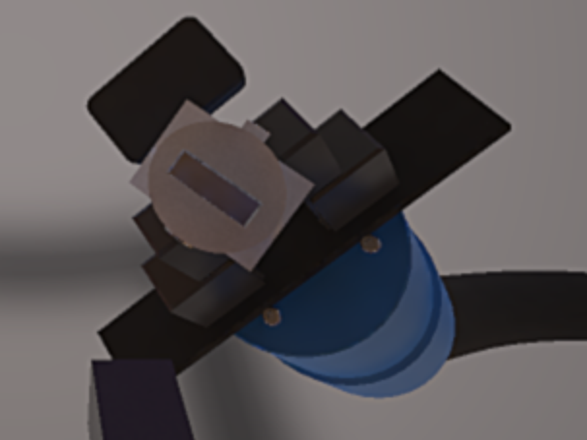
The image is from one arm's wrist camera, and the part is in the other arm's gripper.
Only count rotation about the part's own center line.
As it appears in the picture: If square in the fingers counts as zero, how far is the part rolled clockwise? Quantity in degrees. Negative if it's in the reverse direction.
-15
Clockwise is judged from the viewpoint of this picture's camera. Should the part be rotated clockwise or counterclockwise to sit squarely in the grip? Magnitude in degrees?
15° clockwise
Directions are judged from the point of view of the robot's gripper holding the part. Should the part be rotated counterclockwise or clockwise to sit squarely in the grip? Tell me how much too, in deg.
15° counterclockwise
